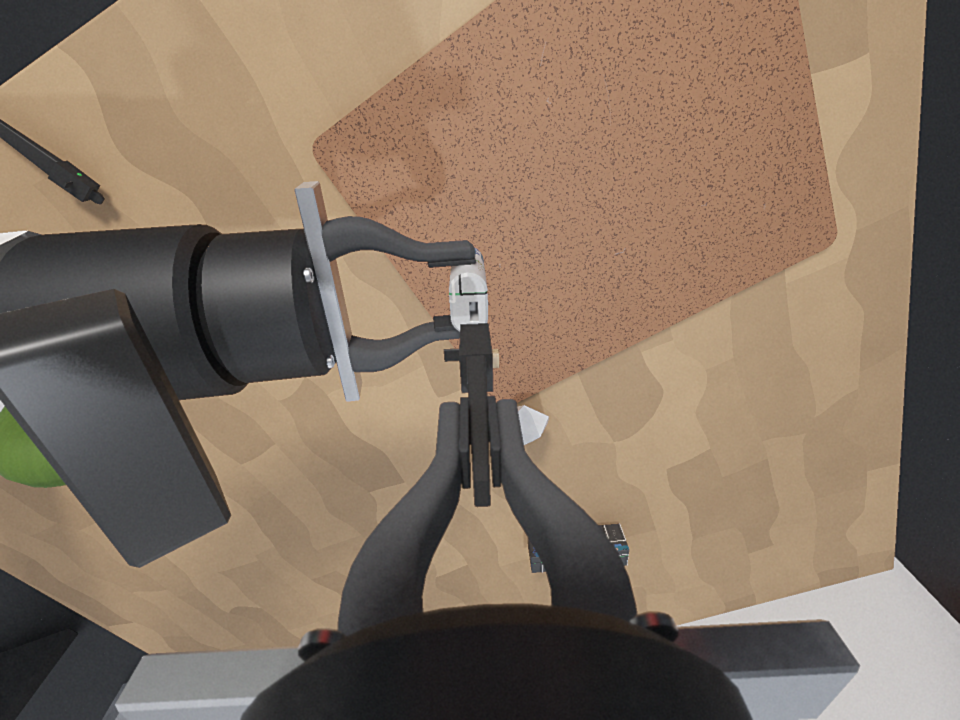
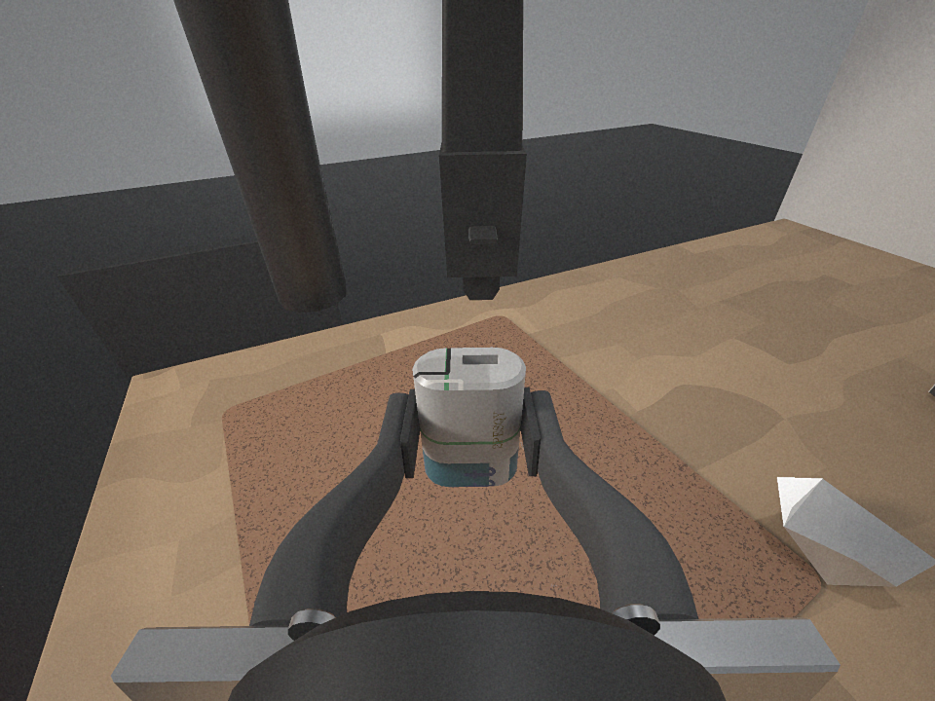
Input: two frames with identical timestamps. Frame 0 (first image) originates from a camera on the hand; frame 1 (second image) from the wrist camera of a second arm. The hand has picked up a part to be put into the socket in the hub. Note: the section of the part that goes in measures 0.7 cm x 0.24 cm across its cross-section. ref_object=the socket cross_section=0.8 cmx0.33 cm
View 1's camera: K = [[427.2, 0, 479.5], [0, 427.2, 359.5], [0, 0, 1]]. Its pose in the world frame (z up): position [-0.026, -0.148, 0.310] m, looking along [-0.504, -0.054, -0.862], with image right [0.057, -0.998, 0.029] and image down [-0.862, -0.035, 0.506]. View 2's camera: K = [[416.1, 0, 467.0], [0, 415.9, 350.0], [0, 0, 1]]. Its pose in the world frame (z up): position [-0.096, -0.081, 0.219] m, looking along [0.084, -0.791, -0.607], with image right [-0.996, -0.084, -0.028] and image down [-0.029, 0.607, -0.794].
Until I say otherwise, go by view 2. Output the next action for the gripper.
It's lined up and straight, so push it straight in.
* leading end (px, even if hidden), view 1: (474, 330)
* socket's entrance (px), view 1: (473, 311)
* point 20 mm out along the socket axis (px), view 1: (475, 336)
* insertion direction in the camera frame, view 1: [-0.03, -0.52, 0.86]
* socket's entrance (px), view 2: (480, 359)
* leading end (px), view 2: (481, 298)
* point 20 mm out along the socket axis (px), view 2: (480, 278)
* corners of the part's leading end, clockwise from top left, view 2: (469, 296), (492, 296), (492, 299), (469, 300)
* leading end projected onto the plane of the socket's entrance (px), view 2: (480, 359)
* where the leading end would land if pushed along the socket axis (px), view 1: (473, 311)
